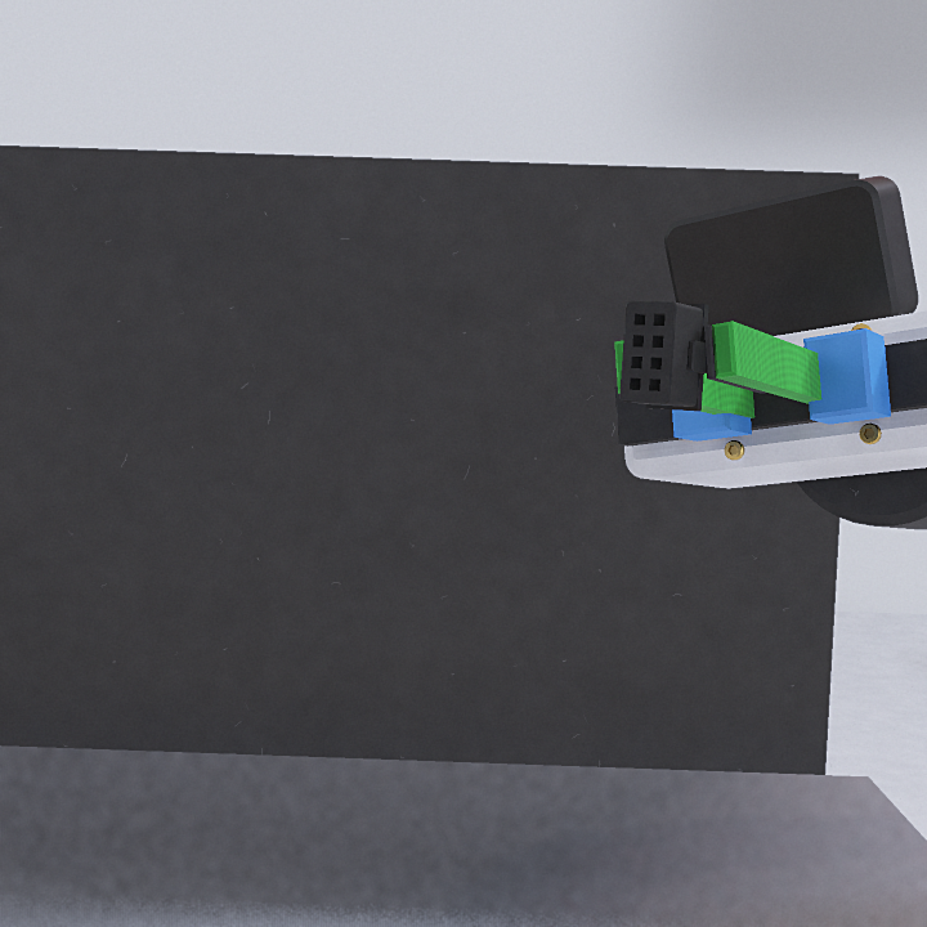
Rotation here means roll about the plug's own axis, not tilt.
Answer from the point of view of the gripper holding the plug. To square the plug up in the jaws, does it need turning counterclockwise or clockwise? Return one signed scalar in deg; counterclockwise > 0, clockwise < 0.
-11
